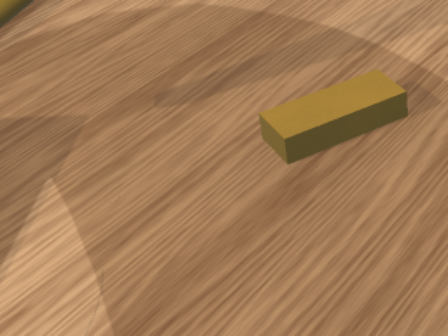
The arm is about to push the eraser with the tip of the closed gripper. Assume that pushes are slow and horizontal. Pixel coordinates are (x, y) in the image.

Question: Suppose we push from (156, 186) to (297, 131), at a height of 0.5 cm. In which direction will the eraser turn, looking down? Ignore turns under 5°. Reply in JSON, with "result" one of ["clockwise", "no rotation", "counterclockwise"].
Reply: {"result": "no rotation"}
